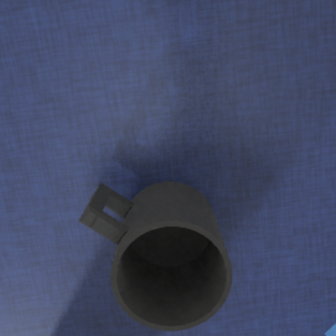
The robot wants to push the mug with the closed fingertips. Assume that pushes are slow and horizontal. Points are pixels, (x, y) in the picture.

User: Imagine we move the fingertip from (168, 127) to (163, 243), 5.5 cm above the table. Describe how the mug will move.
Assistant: It slides along with almost no turn.
